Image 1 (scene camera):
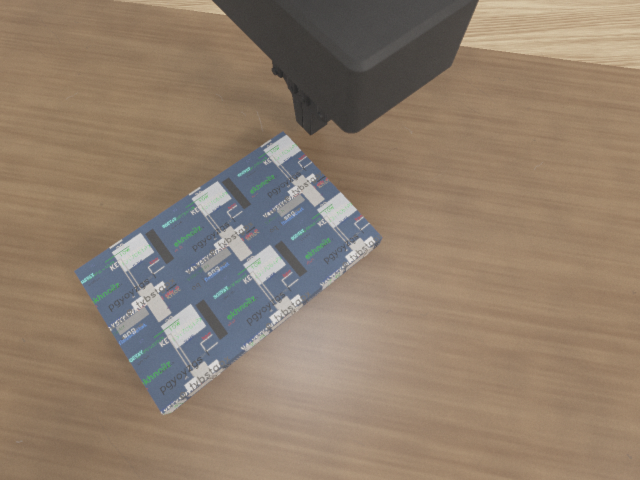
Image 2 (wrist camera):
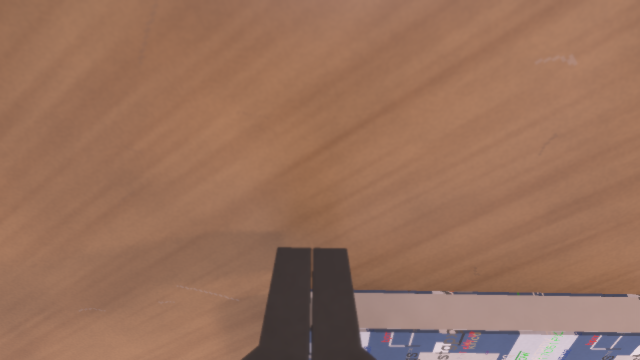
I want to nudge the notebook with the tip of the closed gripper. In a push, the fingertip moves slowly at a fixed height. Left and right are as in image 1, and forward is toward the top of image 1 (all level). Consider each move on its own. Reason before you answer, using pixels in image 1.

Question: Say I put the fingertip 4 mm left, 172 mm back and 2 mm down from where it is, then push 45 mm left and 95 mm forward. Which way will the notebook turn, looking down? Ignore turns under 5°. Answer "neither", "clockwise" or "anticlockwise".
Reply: Center of mass: (233, 257)
Path: (300, 417) to (225, 236)
The line of the push goes through the center of mass.
That leaves almost no lever to turn it.
Answer: neither

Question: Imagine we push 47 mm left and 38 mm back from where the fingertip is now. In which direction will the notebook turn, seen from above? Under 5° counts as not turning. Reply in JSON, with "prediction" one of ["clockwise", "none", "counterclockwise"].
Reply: Center of mass: (233, 257)
Path: (311, 122) to (234, 174)
Looking along the push, its line passes 42 mm right of the center of mass.
Pushing on the right turns it counterclockwise.
Answer: {"prediction": "counterclockwise"}
